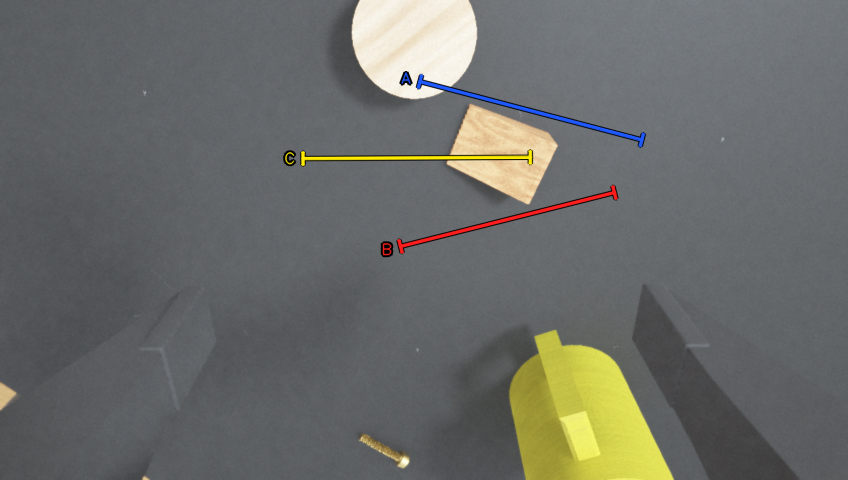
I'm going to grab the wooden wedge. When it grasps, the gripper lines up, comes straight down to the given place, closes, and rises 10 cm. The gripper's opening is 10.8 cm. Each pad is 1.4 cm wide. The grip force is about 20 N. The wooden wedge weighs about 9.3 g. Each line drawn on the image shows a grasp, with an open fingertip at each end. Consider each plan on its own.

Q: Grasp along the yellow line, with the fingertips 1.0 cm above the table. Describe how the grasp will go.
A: A finger hits the wooden wedge on the way in.

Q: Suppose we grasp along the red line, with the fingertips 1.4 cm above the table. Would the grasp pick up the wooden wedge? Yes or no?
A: No

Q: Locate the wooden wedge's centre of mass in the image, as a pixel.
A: (508, 155)
